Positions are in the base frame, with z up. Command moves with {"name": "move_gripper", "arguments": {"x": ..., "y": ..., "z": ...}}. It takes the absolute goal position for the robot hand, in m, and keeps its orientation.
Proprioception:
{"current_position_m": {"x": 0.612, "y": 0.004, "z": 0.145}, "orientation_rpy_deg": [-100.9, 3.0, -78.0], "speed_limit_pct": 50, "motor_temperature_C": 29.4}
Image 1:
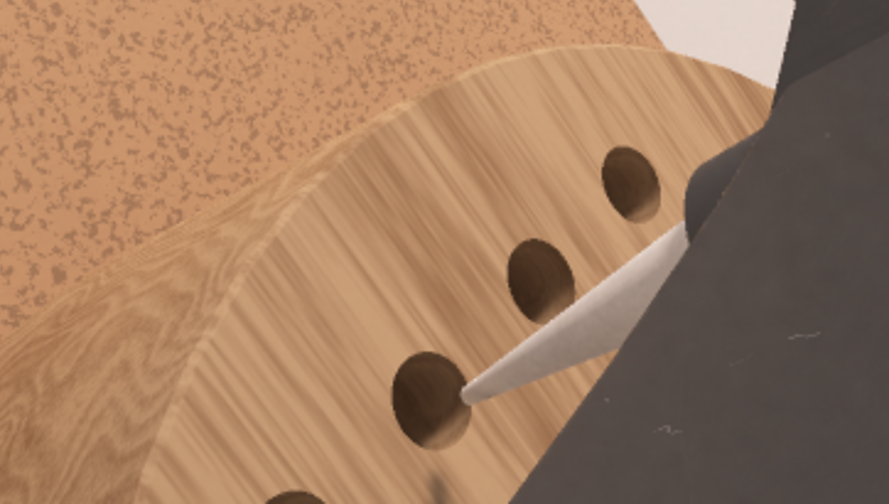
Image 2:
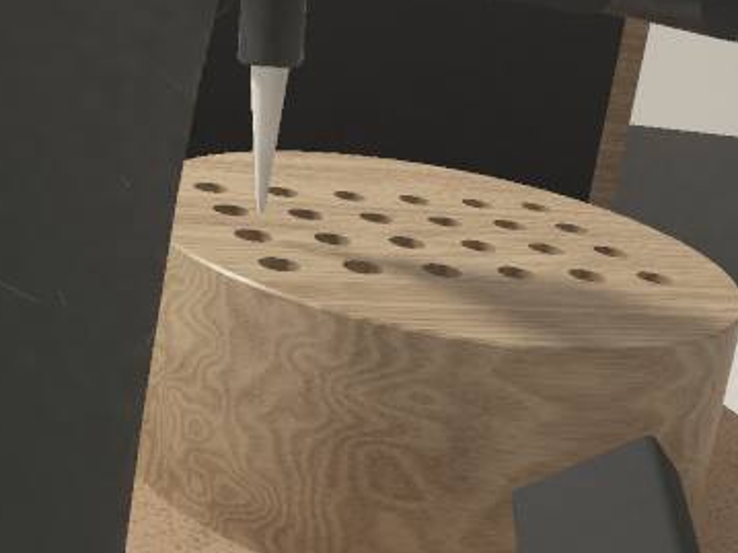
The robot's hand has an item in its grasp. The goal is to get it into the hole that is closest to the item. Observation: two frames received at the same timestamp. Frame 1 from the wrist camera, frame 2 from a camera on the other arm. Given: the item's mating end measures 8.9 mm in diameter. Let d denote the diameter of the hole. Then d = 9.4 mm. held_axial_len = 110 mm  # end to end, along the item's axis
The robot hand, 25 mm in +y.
{"name": "move_gripper", "arguments": {"x": 0.612, "y": 0.029, "z": 0.145}}
